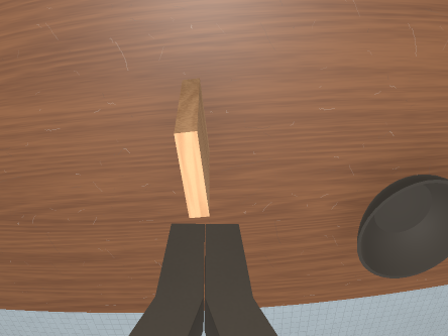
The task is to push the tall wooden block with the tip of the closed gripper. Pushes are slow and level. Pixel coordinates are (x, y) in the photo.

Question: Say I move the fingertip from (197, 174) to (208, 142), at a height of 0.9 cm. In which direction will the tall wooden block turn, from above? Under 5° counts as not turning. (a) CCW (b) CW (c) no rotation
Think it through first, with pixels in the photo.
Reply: In the photo, it goes mostly up.
The center of mass is at (194, 142). Projected to the push's height, it's at (196, 121).
The push's line passes right of the center of mass.
Pushing up, right of the center of mass, turns it counterclockwise.
Answer: a
